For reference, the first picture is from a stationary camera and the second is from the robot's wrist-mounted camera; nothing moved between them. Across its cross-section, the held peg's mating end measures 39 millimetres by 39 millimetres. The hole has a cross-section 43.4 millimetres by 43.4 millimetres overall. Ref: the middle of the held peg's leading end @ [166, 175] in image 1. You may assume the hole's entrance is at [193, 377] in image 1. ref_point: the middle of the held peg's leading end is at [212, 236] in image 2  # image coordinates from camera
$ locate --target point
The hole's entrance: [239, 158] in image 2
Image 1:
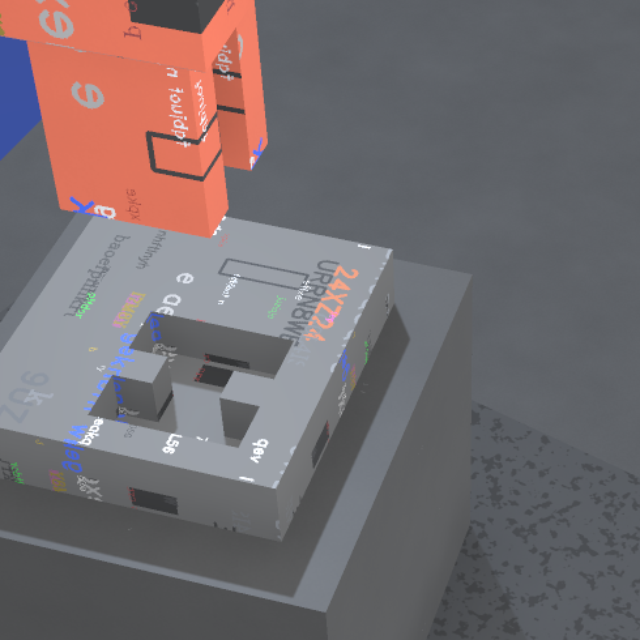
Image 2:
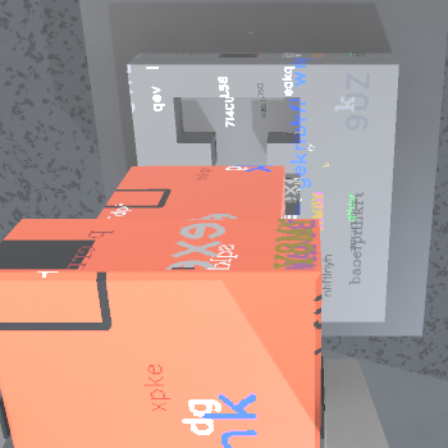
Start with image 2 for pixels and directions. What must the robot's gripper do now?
It's lined up and straight, so push it straight in.
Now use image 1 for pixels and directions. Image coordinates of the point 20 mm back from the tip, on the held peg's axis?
[156, 109]
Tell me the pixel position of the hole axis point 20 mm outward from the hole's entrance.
[185, 324]
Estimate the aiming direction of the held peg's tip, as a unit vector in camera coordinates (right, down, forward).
[-0.02, 0.71, 0.71]
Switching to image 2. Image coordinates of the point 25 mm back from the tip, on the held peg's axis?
[201, 278]
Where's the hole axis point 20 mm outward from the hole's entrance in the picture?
[234, 176]
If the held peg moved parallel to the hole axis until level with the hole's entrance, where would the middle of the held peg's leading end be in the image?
[236, 155]
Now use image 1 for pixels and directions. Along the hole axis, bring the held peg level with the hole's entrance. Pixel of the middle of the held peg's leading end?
[195, 380]
